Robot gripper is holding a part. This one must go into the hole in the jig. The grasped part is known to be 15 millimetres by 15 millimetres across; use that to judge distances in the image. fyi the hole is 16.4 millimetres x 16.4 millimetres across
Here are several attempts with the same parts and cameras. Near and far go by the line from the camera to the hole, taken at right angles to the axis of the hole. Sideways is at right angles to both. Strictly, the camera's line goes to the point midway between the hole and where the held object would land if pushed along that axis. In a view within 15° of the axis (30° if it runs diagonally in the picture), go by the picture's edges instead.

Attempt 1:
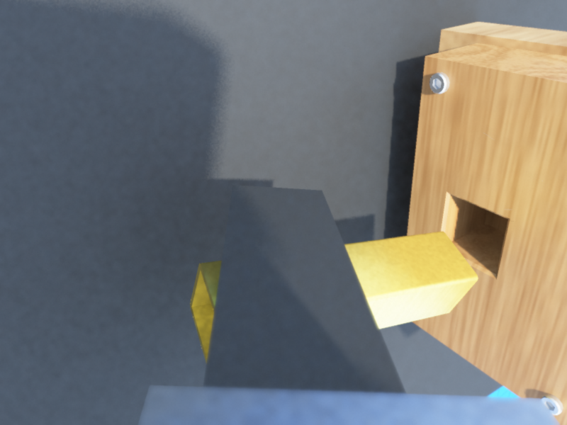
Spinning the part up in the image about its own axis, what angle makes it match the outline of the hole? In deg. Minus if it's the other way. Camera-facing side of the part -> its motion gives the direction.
21
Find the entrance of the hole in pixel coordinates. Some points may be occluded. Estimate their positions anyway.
[471, 234]
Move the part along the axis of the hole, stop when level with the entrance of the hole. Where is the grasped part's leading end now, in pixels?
[476, 253]

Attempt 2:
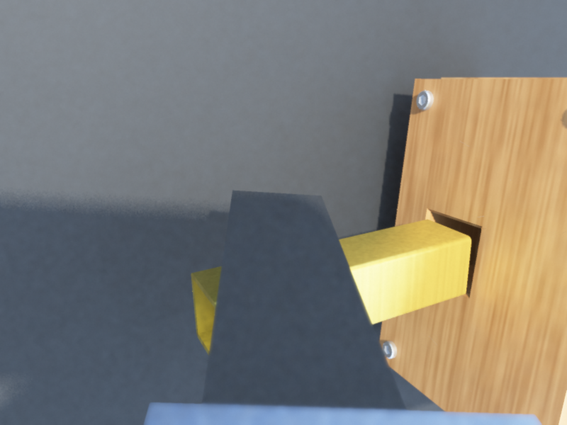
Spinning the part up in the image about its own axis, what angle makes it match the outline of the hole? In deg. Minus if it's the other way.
2
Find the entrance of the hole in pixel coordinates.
[447, 251]
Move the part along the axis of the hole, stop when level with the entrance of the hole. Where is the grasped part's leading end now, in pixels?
[453, 254]

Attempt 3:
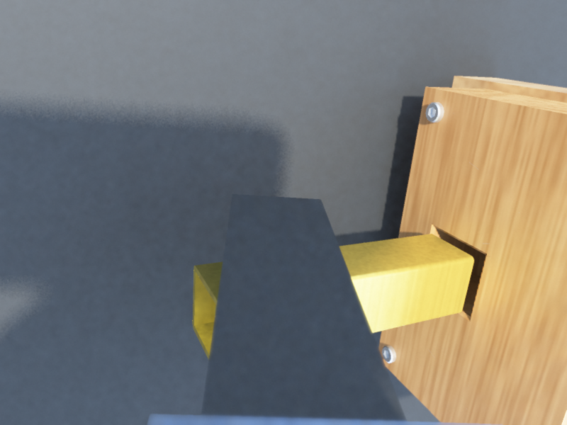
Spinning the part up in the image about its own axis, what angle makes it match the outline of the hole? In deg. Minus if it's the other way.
0
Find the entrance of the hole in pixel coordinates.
[450, 271]
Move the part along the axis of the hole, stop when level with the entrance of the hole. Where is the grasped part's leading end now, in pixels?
[450, 271]
